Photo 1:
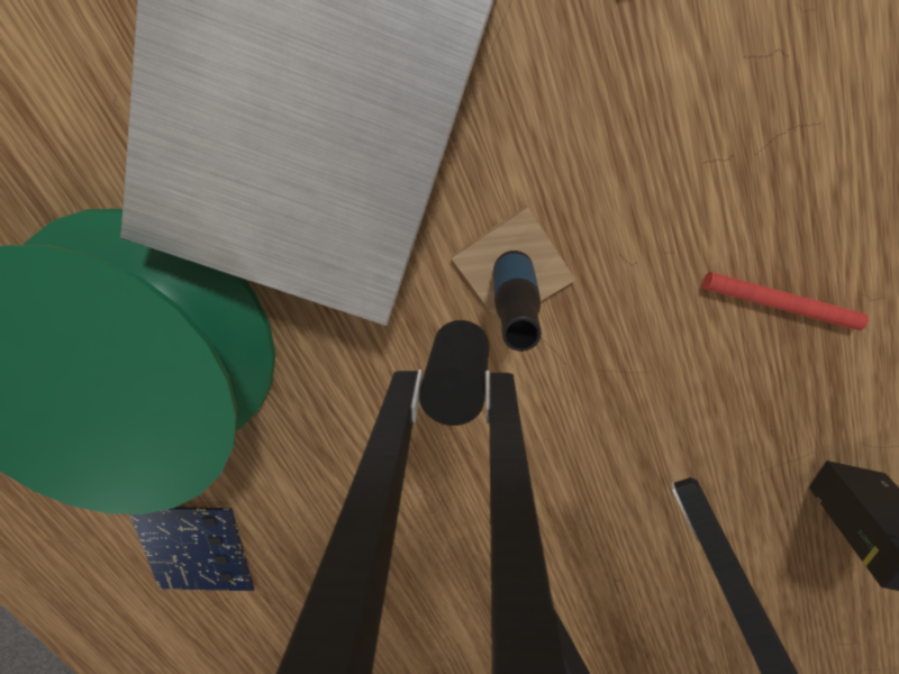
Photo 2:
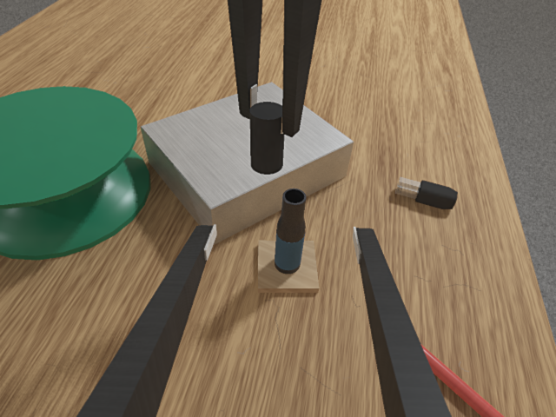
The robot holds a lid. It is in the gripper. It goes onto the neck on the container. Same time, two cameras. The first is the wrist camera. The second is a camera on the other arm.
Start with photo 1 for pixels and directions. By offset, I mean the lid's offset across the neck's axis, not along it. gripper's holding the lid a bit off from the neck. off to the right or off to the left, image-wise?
to the left
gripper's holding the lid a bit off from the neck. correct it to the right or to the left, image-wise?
to the right
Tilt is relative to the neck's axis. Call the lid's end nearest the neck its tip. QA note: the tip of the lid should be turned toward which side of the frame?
Left
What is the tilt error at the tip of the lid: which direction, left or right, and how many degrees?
Right, 3°
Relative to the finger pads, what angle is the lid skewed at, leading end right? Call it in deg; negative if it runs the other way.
3
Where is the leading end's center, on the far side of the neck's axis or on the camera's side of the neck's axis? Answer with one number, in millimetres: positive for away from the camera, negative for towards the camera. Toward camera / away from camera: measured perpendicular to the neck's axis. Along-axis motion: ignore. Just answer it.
-2.3
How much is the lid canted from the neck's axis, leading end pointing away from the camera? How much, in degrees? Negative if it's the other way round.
3
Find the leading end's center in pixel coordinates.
[461, 345]
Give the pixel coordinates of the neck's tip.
[521, 334]
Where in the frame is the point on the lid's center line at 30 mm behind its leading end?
[451, 397]
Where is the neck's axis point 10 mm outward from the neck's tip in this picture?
[523, 350]
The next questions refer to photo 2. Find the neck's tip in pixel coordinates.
[294, 196]
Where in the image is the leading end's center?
[266, 165]
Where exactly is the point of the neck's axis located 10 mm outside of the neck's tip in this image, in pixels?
[296, 181]
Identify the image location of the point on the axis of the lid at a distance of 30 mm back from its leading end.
[267, 111]
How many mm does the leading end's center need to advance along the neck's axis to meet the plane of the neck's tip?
10.2 mm
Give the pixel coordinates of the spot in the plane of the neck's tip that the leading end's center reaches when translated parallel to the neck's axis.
[266, 180]
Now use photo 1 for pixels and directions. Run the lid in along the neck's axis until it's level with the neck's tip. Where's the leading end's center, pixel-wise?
[462, 329]
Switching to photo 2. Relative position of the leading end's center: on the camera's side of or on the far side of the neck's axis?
Far side
